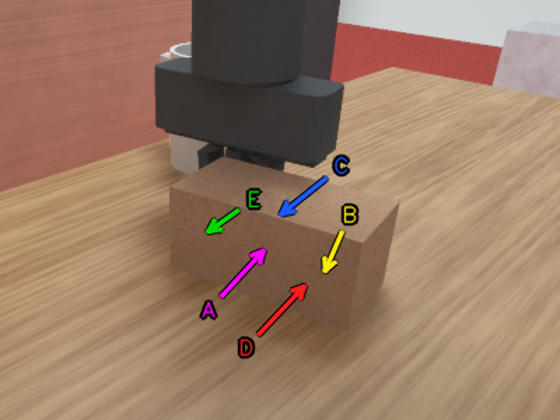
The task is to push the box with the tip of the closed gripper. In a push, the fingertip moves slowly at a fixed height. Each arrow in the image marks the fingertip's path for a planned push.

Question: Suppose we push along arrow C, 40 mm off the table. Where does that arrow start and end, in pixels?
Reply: From [325, 178] to [281, 213]

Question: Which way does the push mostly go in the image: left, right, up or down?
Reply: left

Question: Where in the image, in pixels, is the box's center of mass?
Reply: [279, 235]

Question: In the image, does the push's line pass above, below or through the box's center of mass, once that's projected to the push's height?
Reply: Through it

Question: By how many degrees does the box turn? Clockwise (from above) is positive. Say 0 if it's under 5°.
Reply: 0
